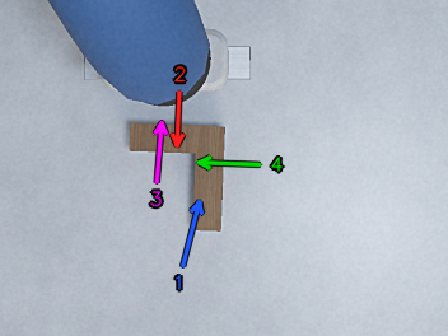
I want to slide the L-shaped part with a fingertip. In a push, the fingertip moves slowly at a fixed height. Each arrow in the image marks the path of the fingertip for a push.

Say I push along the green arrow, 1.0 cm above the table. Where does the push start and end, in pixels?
From [259, 164] to [199, 162]

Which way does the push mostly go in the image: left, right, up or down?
left

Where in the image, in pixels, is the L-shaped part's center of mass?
[191, 162]

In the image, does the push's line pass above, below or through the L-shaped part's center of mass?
Through it

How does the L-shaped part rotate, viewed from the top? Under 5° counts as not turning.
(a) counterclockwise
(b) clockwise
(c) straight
c
